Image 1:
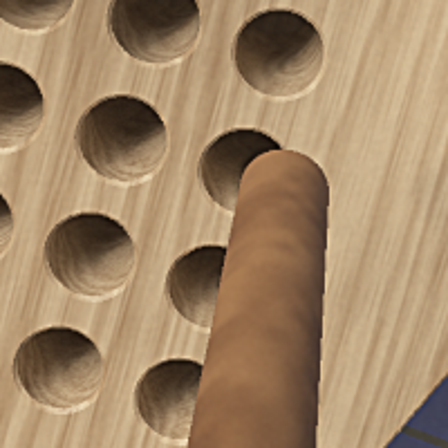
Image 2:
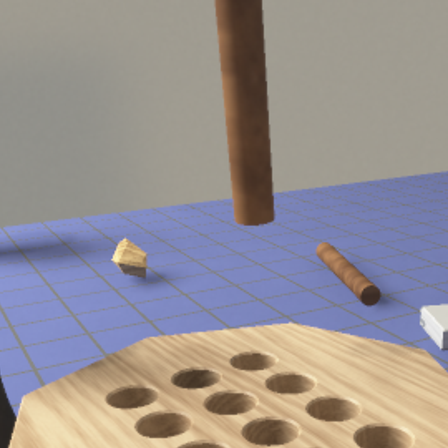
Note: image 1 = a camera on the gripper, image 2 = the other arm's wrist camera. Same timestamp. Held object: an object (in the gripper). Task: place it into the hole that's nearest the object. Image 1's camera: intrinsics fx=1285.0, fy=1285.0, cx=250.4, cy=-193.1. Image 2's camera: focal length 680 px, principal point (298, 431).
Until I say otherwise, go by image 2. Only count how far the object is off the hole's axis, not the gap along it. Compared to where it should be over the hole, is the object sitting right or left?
right
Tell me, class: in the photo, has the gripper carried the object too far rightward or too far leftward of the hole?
It has carried it too far rightward.
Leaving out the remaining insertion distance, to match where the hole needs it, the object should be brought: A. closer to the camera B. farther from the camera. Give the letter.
B
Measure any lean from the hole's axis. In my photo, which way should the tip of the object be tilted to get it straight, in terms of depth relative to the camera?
Toward the camera
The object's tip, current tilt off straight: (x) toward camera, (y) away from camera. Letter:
y
